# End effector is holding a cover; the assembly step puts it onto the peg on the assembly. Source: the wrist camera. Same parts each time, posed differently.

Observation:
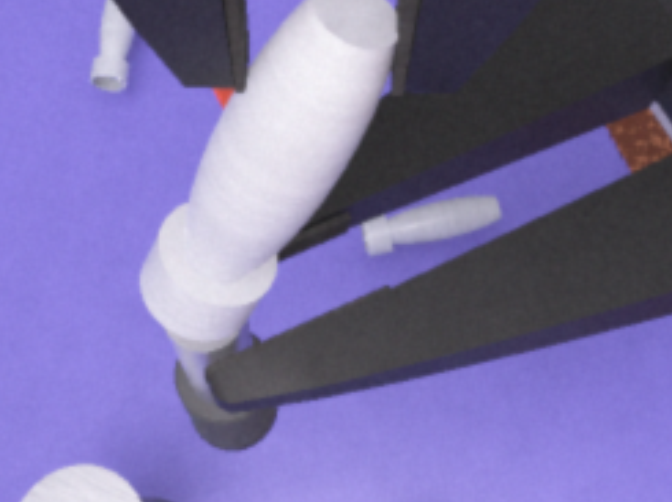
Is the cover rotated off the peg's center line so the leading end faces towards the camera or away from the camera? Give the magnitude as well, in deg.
7° towards
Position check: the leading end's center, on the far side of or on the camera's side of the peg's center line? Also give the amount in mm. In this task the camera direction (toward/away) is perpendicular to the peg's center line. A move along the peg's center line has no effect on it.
0 mm

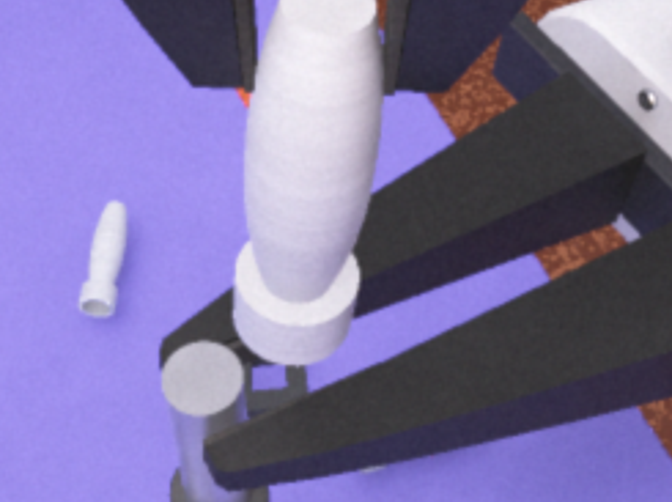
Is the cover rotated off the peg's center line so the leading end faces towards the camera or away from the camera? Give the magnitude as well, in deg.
1° towards
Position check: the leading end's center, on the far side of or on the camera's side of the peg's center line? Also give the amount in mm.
3 mm to the camera's side

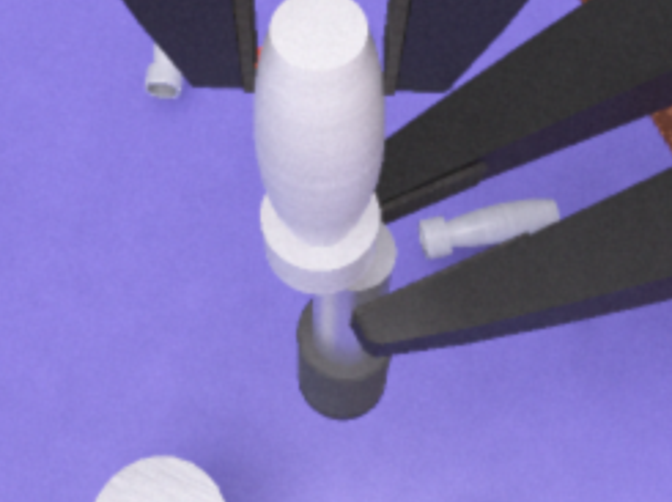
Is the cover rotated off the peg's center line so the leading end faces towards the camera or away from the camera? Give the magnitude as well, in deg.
0°
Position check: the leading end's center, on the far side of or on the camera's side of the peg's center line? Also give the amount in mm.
0 mm

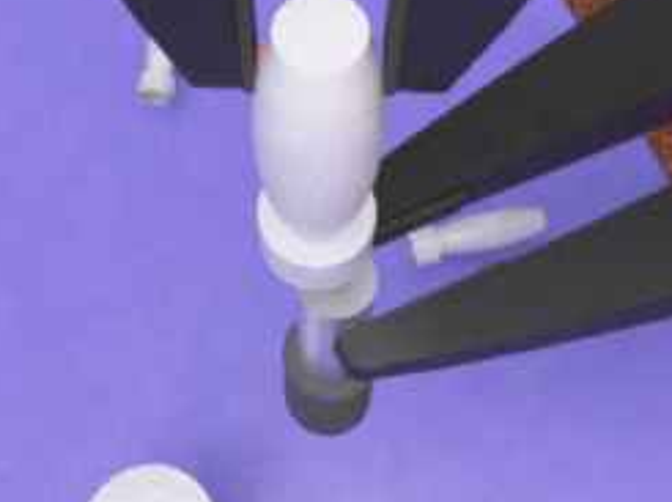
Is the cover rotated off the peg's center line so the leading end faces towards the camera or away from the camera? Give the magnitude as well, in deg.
0°
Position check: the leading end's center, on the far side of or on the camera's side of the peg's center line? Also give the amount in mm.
3 mm to the far side

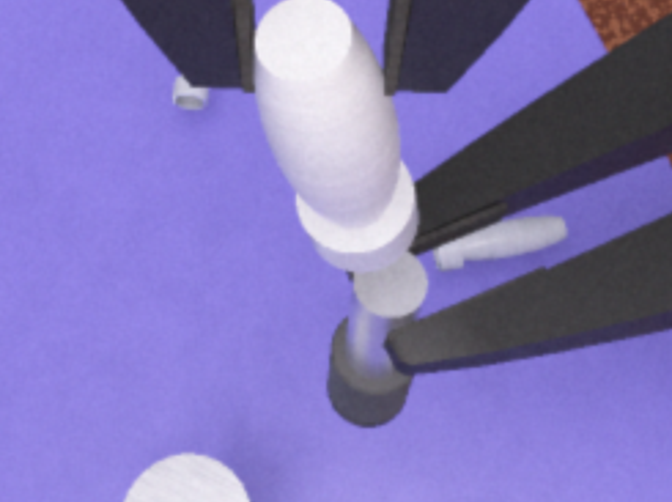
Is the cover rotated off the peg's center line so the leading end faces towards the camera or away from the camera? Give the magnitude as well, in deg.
5° away

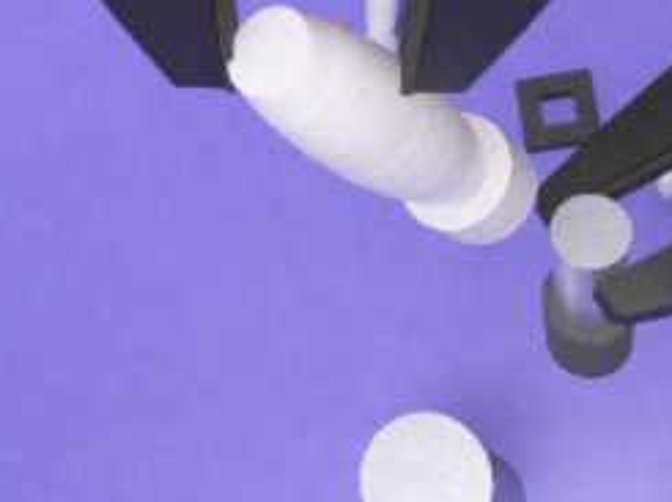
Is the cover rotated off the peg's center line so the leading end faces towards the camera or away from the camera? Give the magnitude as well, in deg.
4° away
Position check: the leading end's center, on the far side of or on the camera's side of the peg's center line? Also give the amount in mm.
0 mm

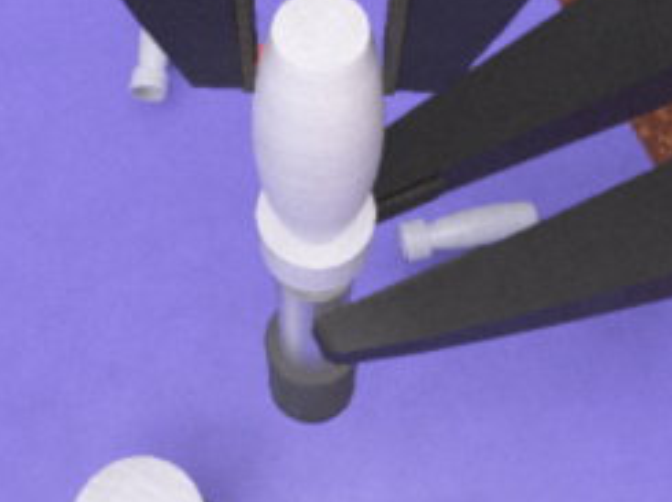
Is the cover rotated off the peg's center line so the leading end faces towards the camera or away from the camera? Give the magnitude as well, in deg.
0°
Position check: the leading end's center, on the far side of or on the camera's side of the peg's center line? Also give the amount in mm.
0 mm

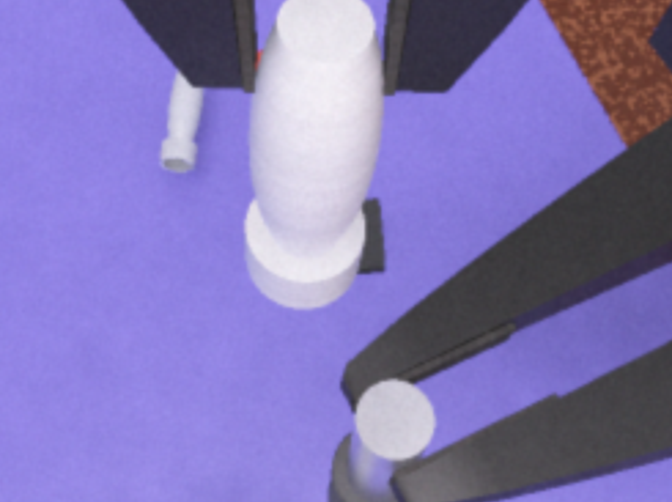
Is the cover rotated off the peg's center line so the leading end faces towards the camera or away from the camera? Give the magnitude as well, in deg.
3° towards
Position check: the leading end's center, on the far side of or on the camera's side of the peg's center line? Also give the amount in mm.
16 mm to the far side
